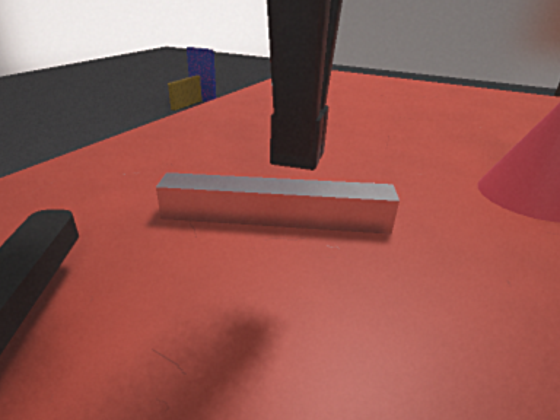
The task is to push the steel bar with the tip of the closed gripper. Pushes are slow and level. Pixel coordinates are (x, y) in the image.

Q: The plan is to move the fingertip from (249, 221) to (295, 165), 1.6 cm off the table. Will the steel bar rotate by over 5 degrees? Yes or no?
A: Yes
